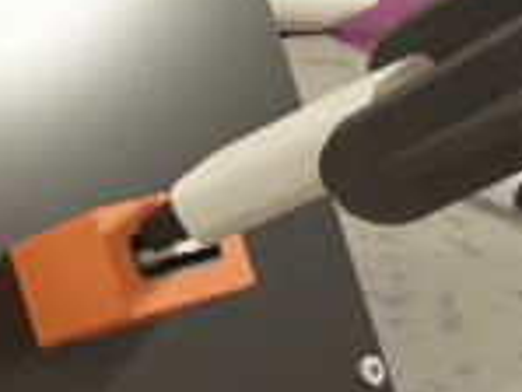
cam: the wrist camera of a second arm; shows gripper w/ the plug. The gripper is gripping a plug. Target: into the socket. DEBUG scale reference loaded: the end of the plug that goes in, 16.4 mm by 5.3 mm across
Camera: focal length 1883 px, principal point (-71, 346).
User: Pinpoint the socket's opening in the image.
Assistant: (177, 248)
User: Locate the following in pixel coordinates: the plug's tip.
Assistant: (173, 216)
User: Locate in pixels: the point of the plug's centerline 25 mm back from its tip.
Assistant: (299, 157)
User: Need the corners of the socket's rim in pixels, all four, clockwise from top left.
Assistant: (130, 239), (210, 219), (222, 256), (142, 278)
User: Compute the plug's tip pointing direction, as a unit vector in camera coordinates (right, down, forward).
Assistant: [-0.59, 0.28, 0.75]
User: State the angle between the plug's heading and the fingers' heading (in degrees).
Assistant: 3°
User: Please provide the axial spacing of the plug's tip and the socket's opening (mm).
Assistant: 1 mm
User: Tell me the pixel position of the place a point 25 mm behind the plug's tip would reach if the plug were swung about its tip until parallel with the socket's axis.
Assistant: (293, 168)
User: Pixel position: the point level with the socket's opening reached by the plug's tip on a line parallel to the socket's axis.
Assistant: (169, 218)
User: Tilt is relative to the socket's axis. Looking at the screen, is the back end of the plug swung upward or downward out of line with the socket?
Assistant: upward
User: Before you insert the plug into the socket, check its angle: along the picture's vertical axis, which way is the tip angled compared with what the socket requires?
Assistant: Down
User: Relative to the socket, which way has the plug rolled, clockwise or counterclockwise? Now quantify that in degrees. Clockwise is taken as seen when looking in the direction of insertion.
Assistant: counterclockwise, 17°
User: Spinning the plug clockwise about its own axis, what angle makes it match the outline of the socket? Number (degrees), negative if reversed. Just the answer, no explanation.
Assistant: 17
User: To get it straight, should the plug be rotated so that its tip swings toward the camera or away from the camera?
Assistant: Away from the camera
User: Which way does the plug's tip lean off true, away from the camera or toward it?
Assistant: Toward
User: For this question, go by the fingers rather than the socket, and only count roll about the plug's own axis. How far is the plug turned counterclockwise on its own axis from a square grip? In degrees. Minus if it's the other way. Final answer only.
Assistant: -15
